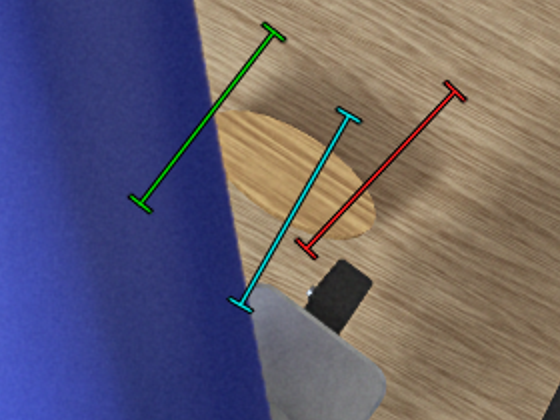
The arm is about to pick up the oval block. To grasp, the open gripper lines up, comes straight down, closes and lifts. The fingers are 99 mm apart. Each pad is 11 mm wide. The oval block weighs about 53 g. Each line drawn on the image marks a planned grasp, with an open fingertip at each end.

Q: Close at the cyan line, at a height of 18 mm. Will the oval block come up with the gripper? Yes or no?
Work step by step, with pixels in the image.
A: Open fingertips: [240, 305] and [348, 115]
Way in: clear.
The fingers overlap it by 18 mm from their tips.
Width at the pads: 35 mm
Once gripped, the pads press on it about 5° from head-on.
Weight: about 53 g
Center of mass: [289, 176], 10 mm horizontally from the middle of where it's gripped
The pads can hold that.
Answer: Yes
